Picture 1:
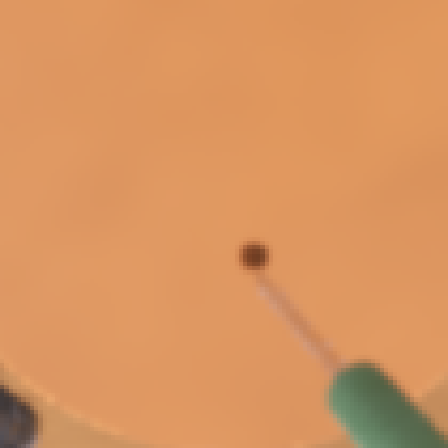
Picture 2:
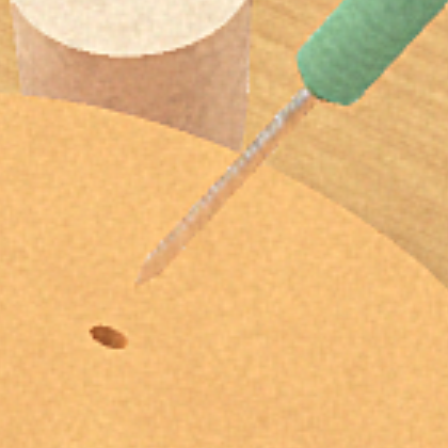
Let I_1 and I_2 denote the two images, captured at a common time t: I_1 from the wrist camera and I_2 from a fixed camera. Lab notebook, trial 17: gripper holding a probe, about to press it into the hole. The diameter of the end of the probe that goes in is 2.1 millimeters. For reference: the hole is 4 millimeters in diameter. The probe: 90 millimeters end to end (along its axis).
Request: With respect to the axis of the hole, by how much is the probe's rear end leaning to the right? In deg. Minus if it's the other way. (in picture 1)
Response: 20
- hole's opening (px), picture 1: [254, 257]
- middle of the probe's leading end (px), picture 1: [256, 275]
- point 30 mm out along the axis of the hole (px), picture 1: [244, 354]
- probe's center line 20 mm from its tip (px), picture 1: [311, 338]
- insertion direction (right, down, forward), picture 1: [-0.07, -0.33, 0.94]
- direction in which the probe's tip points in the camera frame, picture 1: [-0.40, -0.33, 0.86]
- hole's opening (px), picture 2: [109, 337]
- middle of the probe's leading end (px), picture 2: [135, 285]
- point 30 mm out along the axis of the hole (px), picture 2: [212, 82]
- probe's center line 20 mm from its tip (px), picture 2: [245, 165]
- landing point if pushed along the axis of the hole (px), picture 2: [113, 340]
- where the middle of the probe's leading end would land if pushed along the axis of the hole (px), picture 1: [258, 256]
